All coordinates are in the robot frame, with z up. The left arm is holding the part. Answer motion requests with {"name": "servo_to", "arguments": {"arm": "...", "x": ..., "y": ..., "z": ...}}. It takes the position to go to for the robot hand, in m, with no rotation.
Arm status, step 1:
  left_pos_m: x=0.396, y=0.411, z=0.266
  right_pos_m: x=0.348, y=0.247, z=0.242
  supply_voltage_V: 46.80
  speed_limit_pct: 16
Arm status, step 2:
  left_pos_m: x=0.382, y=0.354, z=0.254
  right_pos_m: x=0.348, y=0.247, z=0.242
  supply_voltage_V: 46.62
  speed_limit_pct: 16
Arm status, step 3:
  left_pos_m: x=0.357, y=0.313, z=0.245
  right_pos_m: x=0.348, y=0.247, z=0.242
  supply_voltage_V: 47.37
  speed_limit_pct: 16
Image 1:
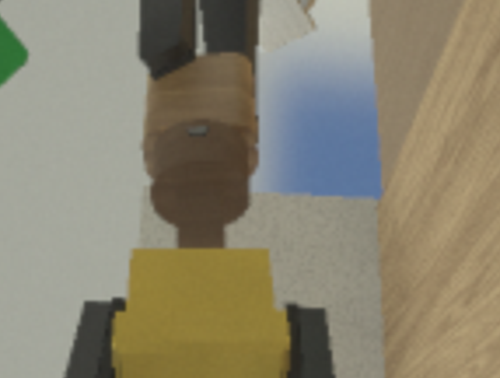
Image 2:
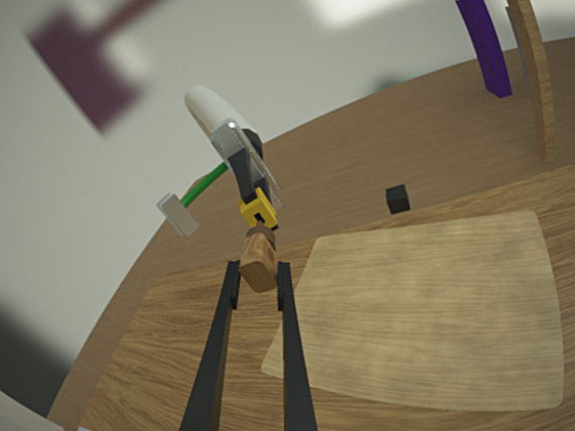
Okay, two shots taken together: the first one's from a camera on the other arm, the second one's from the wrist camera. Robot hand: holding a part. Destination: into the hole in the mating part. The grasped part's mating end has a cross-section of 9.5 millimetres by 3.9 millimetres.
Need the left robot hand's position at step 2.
x=0.382, y=0.354, z=0.254

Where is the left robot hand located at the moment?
x=0.357, y=0.313, z=0.245

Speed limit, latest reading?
16%

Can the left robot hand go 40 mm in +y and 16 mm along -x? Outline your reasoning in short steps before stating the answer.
Now at x=0.357, y=0.313, z=0.245
Move by x=-0.016, y=0.040, z=0.000
x: 0.357 - 0.016 = 0.341
y: 0.313 + 0.040 = 0.353
z: 0.245 + 0.000 = 0.245
=> {"name": "servo_to", "arguments": {"arm": "left", "x": 0.341, "y": 0.353, "z": 0.245}}
